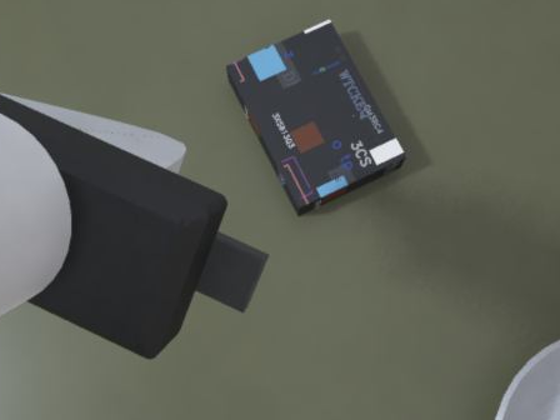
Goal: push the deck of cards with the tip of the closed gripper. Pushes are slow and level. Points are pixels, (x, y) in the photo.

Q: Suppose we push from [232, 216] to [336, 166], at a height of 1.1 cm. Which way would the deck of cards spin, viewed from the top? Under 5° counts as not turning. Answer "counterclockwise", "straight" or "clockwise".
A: counterclockwise
